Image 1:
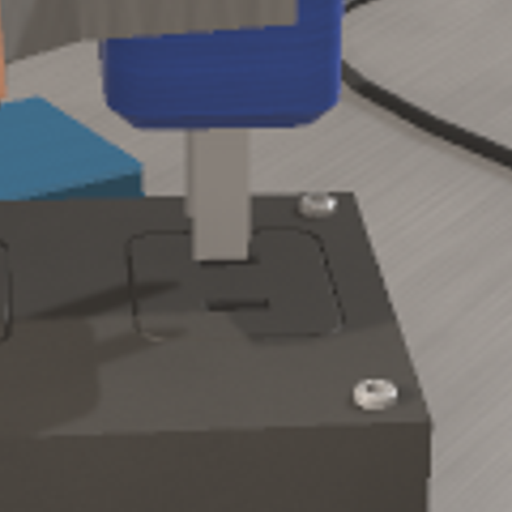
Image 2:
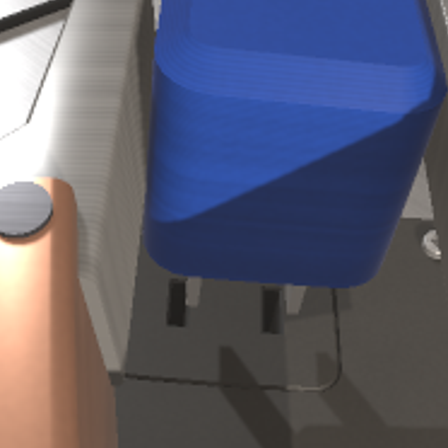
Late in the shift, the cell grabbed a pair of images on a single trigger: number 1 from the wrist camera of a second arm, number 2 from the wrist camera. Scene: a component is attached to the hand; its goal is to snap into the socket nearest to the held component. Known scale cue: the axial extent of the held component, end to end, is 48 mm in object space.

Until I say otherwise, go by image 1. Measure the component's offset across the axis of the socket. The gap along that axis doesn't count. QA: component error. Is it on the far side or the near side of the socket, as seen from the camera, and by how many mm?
Near side, 2 mm
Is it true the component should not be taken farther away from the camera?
No
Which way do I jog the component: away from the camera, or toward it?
away
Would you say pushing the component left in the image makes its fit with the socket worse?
Yes
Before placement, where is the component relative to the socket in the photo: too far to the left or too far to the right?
It's too far to the left.
